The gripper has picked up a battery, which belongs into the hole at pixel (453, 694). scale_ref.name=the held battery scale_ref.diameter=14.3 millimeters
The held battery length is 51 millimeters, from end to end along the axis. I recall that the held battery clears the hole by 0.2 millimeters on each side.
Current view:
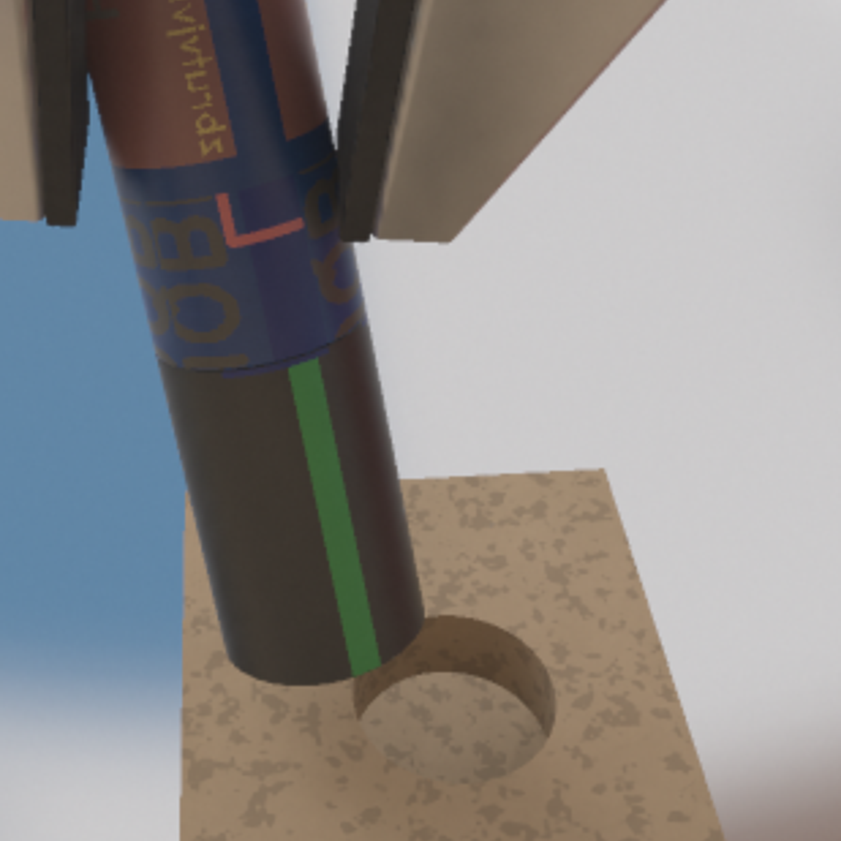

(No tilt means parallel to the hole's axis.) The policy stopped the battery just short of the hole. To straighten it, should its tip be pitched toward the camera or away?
Its tip should be pitched away from the camera.
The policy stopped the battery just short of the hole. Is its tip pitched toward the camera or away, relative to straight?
Its tip is pitched toward the camera.
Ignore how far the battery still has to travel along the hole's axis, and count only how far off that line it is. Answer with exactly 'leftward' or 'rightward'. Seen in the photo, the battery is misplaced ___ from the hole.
leftward
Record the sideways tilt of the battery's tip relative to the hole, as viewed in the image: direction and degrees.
Right, 10°
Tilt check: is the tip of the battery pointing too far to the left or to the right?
right
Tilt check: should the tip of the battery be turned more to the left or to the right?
left
